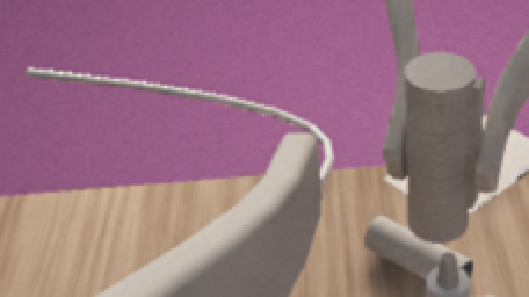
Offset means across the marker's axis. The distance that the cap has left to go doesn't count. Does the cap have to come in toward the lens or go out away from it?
in

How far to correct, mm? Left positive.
-3.4 mm
